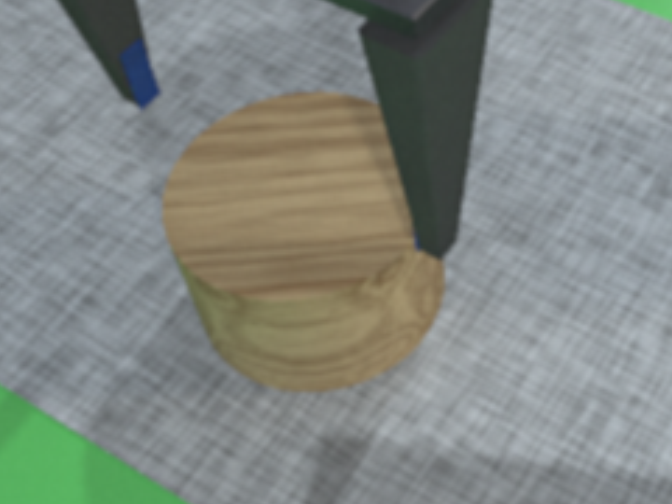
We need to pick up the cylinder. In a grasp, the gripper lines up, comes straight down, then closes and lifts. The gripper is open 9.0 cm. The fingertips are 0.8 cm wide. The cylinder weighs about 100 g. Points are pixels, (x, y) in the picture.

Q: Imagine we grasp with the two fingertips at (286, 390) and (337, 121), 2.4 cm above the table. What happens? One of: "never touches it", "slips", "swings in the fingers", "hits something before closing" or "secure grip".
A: secure grip
